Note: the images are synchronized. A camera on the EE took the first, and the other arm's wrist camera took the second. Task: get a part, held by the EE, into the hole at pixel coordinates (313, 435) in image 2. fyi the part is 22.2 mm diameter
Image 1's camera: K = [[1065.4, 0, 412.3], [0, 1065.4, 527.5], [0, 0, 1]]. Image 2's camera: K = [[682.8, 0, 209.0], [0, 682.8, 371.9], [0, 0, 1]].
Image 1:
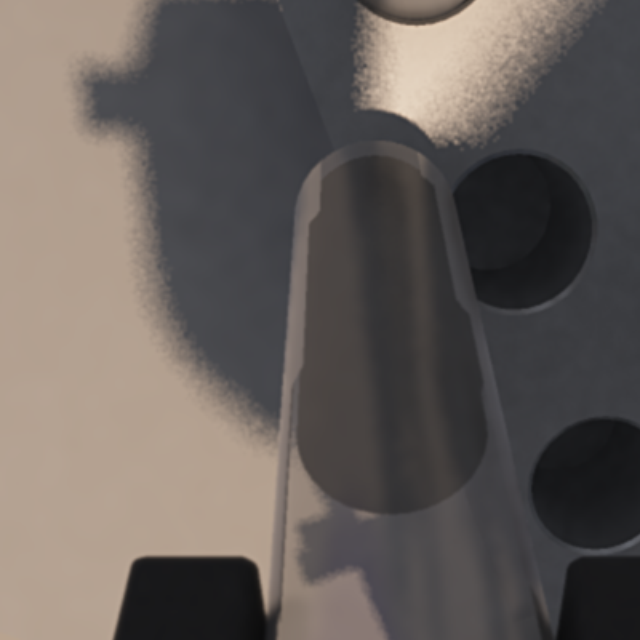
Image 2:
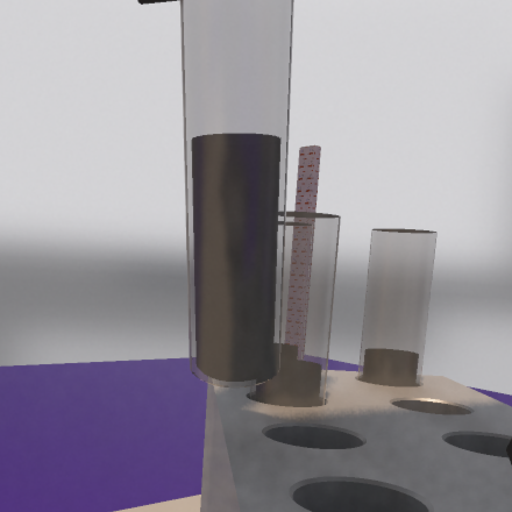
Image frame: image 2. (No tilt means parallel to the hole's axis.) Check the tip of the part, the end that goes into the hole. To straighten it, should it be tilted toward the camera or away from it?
Toward the camera
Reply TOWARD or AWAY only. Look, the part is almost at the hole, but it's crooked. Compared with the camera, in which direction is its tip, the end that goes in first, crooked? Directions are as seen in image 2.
AWAY
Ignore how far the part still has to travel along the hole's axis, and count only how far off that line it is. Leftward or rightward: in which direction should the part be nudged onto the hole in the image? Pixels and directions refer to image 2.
Rightward
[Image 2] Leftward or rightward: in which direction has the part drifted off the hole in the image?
Leftward
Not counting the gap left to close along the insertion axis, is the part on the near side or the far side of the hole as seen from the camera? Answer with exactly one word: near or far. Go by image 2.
far
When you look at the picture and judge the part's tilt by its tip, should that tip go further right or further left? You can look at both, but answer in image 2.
The tip should go further left.
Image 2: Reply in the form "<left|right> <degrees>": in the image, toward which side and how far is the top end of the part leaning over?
left 2
